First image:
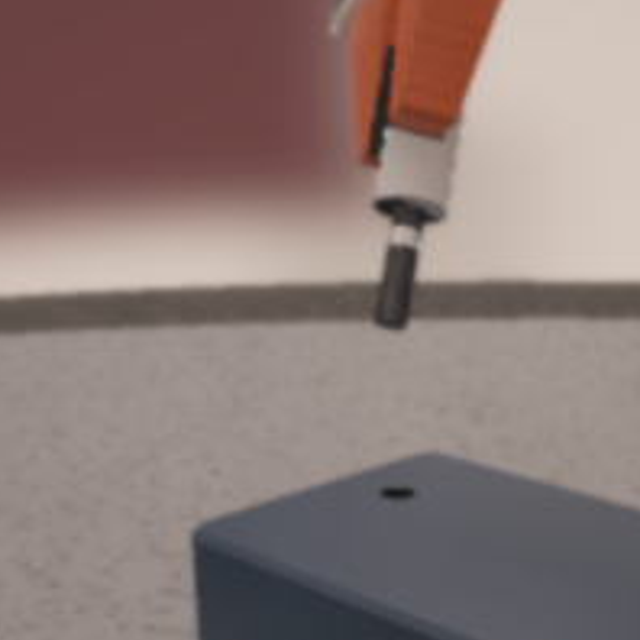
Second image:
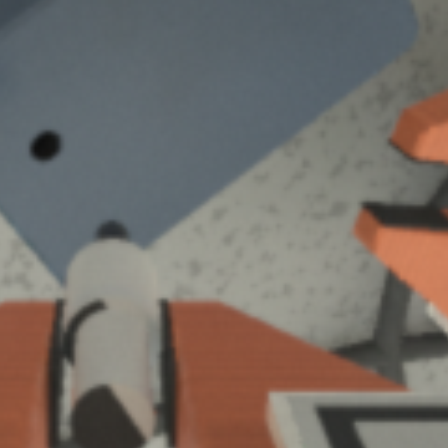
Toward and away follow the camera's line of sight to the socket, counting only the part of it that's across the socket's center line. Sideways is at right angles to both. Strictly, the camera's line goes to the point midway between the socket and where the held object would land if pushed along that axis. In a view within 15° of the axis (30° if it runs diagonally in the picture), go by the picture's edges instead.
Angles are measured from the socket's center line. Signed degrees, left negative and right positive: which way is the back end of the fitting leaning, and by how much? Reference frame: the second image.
-11°

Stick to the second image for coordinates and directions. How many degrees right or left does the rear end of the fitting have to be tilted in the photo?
11° right.

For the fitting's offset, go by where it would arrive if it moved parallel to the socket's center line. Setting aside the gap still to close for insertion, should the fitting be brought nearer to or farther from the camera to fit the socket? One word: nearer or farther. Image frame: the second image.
nearer

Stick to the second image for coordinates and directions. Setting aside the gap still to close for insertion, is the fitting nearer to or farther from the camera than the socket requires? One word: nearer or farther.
farther

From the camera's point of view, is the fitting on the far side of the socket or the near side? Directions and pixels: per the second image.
The far side

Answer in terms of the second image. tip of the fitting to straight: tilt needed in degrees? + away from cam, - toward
-26°
